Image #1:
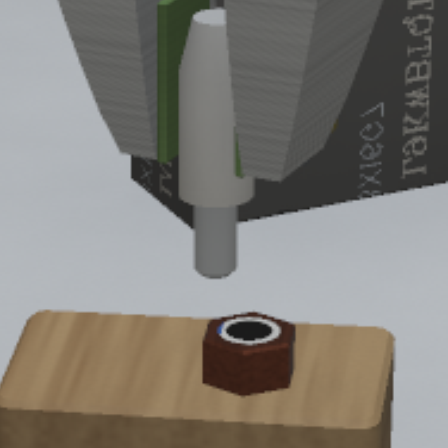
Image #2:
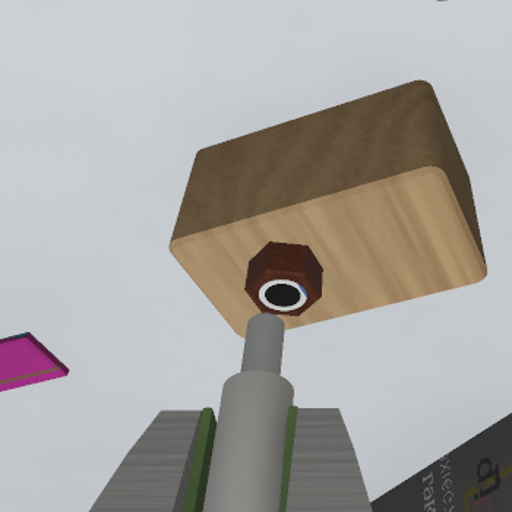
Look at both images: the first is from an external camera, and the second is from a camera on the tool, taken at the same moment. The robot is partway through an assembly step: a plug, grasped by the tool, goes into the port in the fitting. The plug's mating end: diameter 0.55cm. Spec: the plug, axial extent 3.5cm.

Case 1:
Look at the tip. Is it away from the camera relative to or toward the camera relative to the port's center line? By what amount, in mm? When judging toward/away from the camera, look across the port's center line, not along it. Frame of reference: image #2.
Toward, 10.3 mm
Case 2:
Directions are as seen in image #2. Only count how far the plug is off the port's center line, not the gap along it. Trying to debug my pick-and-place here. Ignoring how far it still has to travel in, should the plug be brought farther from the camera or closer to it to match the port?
Farther
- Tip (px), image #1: (215, 272)
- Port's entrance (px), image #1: (249, 330)
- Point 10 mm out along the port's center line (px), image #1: (250, 262)
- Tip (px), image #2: (266, 320)
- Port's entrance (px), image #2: (282, 295)
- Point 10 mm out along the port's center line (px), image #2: (277, 346)
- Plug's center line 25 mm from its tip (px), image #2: (245, 501)
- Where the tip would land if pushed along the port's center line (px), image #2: (275, 253)
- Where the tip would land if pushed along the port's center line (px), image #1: (214, 361)
